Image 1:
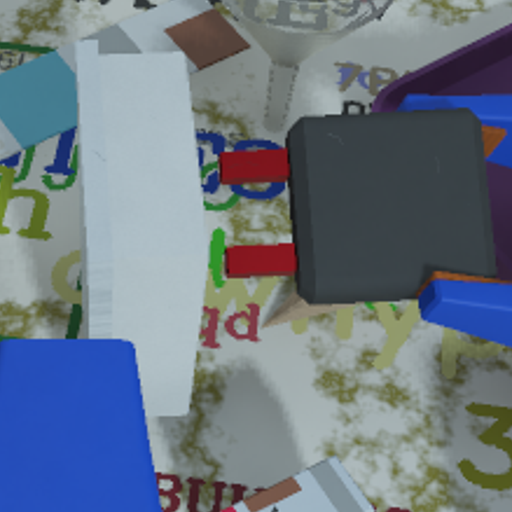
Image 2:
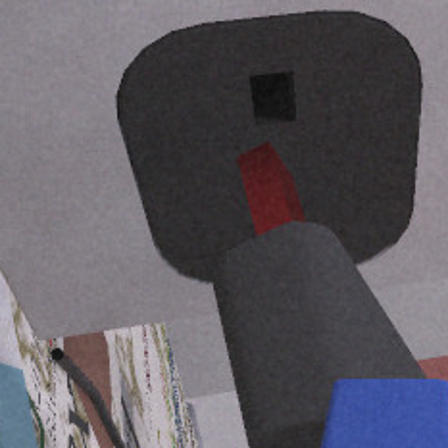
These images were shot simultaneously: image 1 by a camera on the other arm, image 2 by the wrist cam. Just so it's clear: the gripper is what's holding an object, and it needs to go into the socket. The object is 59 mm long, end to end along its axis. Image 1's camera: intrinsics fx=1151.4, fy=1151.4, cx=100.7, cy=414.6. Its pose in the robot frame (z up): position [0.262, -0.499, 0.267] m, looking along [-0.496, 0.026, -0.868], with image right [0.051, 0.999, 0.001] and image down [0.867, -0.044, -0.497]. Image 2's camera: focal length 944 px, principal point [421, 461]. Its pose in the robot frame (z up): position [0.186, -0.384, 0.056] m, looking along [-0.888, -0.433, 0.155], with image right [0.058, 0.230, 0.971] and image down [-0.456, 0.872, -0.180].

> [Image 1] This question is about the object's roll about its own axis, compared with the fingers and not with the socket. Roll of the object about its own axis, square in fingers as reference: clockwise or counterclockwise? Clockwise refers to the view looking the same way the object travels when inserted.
counterclockwise
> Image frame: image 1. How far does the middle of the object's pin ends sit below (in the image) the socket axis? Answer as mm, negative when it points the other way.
-2
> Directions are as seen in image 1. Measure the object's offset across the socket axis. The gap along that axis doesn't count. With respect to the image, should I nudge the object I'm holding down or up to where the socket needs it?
down
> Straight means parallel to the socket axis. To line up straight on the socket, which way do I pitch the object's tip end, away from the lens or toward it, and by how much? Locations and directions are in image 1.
Toward the lens, 2°
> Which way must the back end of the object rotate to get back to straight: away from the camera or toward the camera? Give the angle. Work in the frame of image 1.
Away from the camera, 2°
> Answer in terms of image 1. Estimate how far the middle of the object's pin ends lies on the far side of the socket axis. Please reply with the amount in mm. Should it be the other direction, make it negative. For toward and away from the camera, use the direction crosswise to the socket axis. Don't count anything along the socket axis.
0
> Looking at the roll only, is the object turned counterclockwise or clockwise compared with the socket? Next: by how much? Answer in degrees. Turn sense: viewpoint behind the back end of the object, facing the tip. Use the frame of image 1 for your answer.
21 degrees counterclockwise
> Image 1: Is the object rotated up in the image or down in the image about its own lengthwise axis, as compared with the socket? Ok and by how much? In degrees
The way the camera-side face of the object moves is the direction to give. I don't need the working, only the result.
21 degrees down
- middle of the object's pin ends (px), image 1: [221, 215]
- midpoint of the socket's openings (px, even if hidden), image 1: [188, 226]
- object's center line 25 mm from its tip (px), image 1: [333, 209]
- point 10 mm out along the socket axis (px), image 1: [233, 224]
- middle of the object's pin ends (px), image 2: [303, 221]
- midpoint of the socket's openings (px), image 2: [280, 169]
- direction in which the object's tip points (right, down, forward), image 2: [-0.27, -0.86, 0.44]
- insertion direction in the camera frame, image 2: [-0.23, -0.87, 0.43]
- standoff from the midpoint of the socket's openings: 7 mm
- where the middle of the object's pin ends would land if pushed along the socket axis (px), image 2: [293, 176]
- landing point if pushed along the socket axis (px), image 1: [188, 216]
